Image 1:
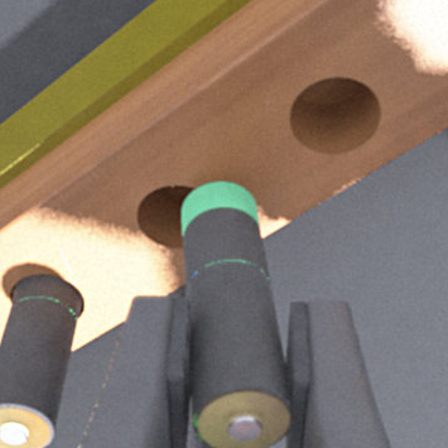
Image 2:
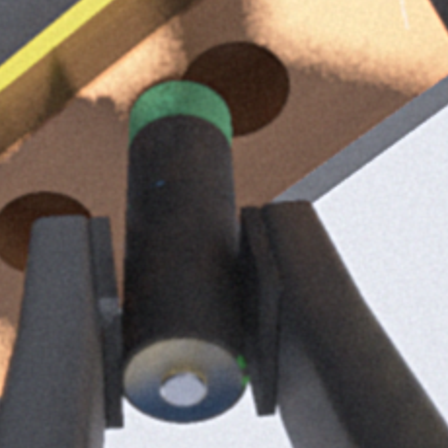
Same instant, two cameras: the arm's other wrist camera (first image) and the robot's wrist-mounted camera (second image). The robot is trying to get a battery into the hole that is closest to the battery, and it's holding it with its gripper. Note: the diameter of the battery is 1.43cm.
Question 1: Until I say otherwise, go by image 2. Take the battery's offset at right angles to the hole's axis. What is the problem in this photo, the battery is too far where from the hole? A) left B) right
A

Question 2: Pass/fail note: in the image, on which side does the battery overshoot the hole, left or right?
Left

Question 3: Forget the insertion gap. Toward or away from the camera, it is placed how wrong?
Too far away from the camera

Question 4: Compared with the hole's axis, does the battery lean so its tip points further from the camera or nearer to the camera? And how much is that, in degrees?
nearer, 1 degree

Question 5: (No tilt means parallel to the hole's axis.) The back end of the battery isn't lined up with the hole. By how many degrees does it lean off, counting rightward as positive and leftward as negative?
-5°

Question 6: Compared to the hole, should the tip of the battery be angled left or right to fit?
Left.
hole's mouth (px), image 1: [177, 218]
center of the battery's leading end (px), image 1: [219, 210]
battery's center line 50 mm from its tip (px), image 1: [244, 423]
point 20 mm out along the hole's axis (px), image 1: [171, 290]
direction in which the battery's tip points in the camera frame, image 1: [-0.06, -0.58, 0.81]
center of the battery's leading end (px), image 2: [179, 121]
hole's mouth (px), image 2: [234, 90]
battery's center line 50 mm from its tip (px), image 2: [183, 382]
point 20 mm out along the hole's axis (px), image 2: [255, 170]
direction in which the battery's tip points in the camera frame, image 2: [0.01, -0.57, 0.82]
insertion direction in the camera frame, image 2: [-0.08, -0.53, 0.84]
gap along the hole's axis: 2 mm
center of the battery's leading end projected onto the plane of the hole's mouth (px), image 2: [178, 114]
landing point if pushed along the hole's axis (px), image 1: [219, 204]

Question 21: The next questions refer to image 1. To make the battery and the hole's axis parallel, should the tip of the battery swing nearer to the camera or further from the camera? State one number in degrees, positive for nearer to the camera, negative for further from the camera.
3

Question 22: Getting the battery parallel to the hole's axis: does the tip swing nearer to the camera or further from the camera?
nearer
